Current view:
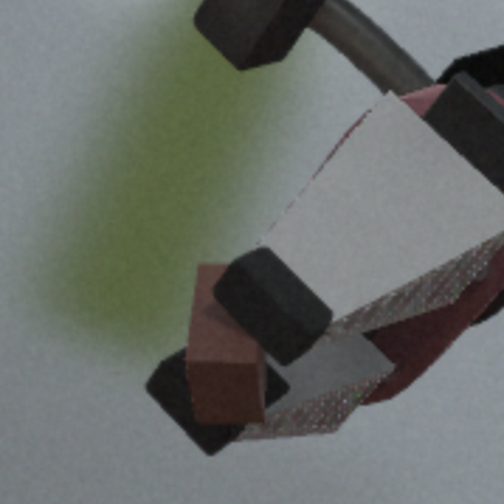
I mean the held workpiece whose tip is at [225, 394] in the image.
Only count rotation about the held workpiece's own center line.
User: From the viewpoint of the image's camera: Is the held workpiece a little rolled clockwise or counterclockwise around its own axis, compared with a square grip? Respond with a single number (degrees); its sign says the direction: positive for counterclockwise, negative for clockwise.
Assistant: 32
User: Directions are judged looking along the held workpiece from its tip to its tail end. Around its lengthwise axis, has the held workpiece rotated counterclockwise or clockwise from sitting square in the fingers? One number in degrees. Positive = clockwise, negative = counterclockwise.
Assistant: -32
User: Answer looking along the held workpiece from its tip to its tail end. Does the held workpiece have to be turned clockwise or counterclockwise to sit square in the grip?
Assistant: Clockwise
